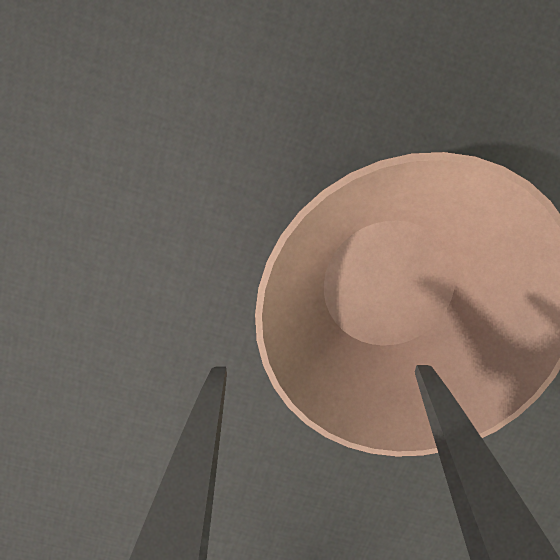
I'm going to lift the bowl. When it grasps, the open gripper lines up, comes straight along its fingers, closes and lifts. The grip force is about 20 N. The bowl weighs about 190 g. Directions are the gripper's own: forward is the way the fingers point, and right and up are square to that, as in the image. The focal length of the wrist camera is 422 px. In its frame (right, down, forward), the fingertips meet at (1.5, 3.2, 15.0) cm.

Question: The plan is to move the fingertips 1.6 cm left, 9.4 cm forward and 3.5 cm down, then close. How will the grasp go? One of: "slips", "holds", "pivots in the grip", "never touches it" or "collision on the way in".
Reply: pivots in the grip

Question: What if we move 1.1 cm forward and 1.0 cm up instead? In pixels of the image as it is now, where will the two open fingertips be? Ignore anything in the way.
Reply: (226, 328) and (413, 326)

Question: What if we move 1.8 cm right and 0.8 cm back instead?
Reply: (277, 386) and (474, 384)
